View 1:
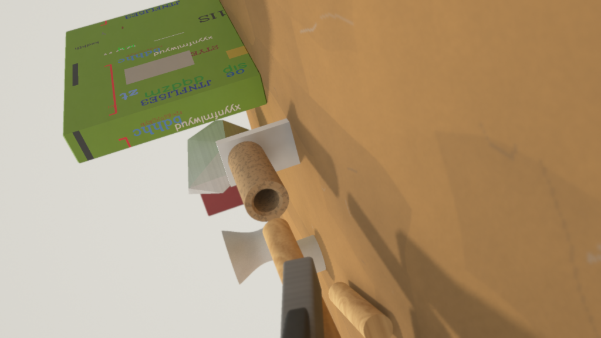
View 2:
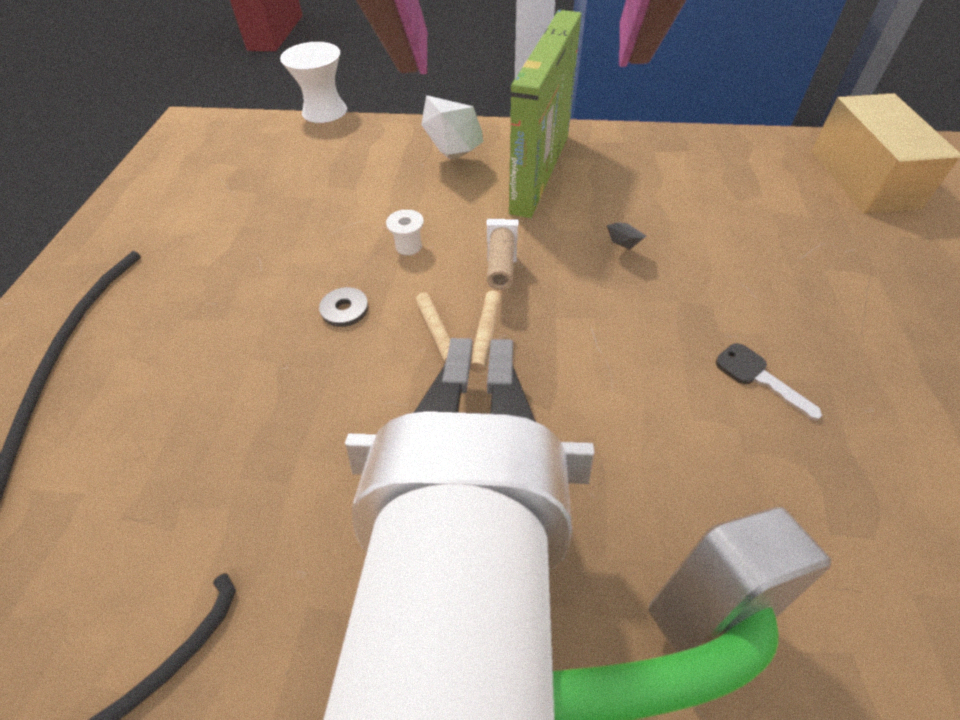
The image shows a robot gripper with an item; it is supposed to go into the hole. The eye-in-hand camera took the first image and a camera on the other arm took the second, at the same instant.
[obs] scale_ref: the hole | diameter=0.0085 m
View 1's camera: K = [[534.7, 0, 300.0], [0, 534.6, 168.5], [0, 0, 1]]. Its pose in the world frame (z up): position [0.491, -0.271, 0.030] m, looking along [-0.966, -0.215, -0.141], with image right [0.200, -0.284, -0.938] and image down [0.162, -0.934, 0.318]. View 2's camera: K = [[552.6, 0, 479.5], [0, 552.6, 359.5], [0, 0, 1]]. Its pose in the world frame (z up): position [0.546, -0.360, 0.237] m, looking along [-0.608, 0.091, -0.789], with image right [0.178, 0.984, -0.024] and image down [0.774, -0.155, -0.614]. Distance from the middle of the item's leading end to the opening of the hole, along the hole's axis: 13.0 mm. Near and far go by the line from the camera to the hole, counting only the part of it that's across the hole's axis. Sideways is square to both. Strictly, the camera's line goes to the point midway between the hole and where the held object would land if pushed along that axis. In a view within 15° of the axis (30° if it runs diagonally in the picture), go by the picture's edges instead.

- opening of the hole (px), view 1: (267, 201)
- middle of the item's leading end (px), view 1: (276, 229)
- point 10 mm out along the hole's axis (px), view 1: (273, 216)
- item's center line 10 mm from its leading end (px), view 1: (284, 249)
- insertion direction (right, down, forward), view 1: [-0.26, -0.38, 0.89]
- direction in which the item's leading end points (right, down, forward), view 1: [-0.28, -0.48, 0.83]
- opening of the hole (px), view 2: (499, 280)
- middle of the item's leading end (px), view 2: (493, 296)
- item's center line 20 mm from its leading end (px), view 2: (487, 323)
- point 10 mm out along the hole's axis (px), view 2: (499, 293)
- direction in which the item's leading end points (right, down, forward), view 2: [0.17, -0.78, 0.61]
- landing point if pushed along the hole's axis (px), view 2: (494, 279)
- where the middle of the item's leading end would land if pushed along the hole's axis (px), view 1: (267, 210)

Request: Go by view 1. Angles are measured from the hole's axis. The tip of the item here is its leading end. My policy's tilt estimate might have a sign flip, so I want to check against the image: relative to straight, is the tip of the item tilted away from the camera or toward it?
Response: The tip is tilted toward the camera.

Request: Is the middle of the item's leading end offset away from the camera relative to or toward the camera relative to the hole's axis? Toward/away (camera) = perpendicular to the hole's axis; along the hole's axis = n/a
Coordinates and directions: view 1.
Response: away

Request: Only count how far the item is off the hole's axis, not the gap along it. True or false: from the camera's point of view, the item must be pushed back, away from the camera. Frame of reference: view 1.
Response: False
